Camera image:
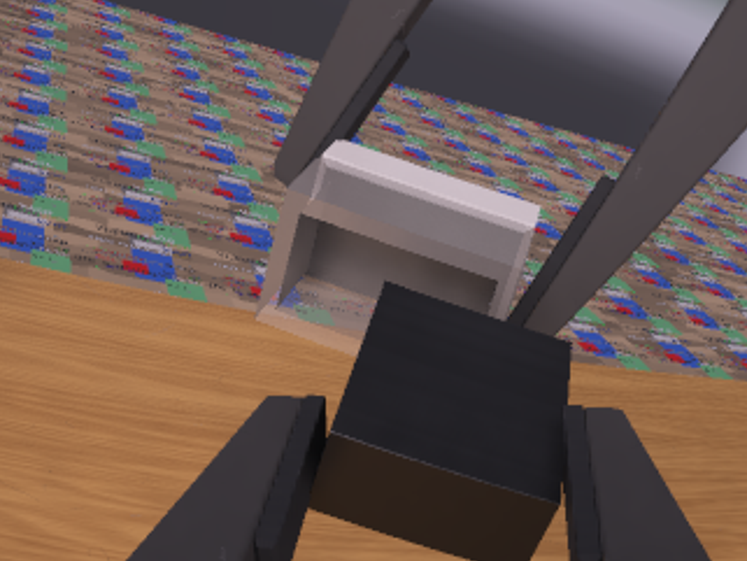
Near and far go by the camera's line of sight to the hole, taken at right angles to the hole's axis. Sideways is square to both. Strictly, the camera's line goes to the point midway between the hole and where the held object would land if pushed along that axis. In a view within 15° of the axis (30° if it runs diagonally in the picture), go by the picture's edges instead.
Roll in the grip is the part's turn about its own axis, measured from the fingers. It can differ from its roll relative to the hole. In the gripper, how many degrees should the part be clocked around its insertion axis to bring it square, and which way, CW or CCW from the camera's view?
17° CCW
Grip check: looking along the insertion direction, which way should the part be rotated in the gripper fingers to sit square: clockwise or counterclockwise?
Counterclockwise
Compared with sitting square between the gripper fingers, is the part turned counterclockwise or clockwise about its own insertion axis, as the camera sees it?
Clockwise
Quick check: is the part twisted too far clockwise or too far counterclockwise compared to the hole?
clockwise
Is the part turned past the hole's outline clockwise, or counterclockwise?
clockwise
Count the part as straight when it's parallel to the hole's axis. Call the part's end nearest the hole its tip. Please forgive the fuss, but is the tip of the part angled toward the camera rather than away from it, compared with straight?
Yes
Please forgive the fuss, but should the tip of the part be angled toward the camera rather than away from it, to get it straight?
No
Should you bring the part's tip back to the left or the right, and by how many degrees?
The right, 5°
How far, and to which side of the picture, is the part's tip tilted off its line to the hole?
5° to the left
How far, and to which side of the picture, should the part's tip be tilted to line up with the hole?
5° to the right
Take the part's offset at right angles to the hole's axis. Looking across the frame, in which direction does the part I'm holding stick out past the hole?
To the right.
